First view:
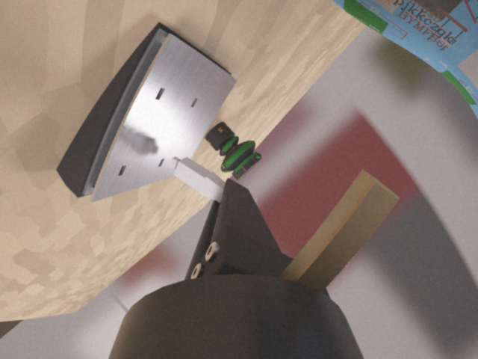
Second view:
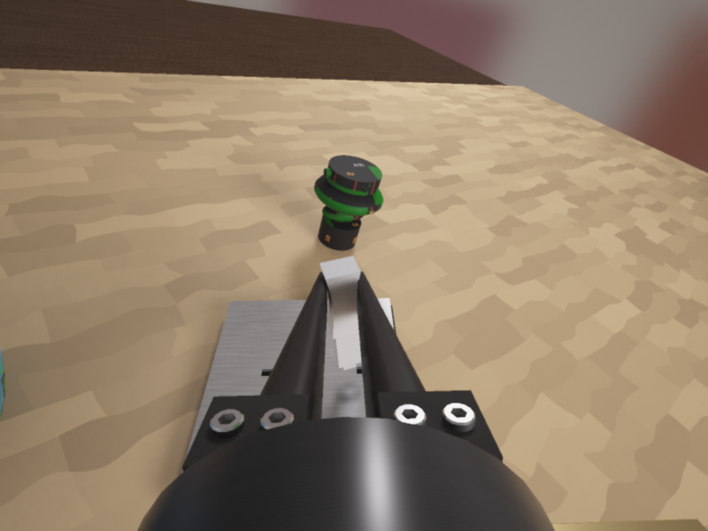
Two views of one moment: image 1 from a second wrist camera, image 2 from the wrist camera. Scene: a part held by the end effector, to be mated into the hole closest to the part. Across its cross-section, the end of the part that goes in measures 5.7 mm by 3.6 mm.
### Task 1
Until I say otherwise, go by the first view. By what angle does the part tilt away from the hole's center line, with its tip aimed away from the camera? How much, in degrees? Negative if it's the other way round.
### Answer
+1

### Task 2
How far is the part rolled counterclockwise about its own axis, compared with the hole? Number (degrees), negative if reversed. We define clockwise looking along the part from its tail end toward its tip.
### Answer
+15

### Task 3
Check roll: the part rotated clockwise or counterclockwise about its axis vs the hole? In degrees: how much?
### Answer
Counterclockwise, 15 degrees

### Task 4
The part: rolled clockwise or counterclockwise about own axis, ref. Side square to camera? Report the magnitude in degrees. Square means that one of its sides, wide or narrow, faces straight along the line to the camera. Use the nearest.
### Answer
Hard to tell from this view: somewhere between 18 degrees counterclockwise and 69 degrees counterclockwise. I'd look again from closer, or from another side.

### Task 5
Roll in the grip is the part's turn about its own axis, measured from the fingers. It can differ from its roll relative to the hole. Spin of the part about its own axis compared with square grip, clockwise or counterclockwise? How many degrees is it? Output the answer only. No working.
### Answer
Counterclockwise, 15 degrees

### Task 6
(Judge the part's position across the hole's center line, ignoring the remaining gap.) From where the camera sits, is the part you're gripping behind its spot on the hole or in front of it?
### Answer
In front

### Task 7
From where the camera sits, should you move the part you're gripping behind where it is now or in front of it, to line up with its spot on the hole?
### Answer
Behind

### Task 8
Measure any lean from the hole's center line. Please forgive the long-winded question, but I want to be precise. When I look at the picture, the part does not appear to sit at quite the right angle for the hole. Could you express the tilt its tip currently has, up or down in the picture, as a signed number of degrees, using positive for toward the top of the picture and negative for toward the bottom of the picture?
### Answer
-3°

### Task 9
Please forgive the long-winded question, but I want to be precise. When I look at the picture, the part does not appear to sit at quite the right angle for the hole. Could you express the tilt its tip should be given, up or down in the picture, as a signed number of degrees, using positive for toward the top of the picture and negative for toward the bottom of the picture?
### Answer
+3°
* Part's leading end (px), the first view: (172, 160)
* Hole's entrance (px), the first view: (161, 162)
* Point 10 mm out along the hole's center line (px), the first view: (173, 171)
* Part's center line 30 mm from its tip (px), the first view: (212, 186)
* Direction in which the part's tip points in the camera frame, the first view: [-0.84, -0.52, 0.13]
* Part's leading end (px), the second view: (348, 365)
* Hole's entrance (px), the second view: (363, 370)
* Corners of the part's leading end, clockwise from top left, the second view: (341, 364), (353, 360), (356, 367), (343, 370)
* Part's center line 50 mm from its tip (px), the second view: (341, 280)
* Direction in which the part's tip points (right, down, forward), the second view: [0.05, 0.78, 0.63]
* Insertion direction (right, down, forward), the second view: [-0.01, 0.78, 0.63]
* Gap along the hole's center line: 7.4 mm
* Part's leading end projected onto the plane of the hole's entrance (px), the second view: (348, 375)
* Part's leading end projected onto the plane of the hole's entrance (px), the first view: (163, 154)
